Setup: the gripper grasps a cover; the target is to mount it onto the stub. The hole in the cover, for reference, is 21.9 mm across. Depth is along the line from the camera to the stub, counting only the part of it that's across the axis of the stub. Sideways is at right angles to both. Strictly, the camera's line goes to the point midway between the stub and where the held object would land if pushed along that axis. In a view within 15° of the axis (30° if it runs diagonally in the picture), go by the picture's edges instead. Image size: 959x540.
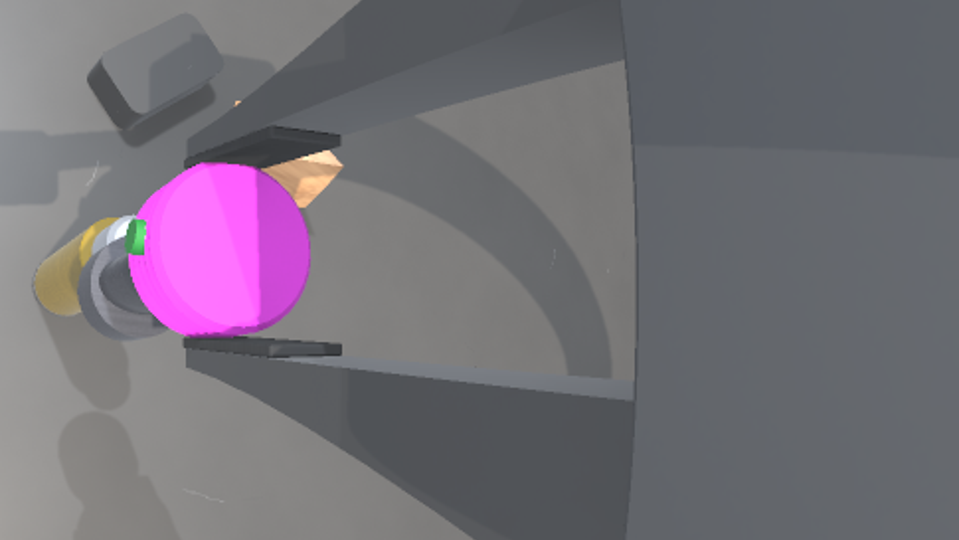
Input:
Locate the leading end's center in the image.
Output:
[125, 292]

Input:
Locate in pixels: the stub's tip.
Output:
[137, 243]

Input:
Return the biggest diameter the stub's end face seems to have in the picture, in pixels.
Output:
49 px

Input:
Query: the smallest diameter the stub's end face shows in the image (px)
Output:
45 px

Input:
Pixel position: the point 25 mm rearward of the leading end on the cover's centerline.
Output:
[151, 280]

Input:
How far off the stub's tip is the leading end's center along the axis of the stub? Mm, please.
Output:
12.4 mm

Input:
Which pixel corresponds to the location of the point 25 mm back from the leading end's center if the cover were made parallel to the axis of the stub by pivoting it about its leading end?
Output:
[154, 279]

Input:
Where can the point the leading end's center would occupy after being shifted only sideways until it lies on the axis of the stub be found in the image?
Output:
[150, 235]

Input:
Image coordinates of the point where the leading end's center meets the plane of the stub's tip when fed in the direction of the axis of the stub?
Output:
[112, 297]

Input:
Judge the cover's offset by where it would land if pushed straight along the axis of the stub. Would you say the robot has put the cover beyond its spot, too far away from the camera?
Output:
No

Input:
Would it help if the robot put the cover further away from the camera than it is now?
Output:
Yes

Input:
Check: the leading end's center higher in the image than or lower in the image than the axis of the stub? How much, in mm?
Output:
lower, 12.3 mm

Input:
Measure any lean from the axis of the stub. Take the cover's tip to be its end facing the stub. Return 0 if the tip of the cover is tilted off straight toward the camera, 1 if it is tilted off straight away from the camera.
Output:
1

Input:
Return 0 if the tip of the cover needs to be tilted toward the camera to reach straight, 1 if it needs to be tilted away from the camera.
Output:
0
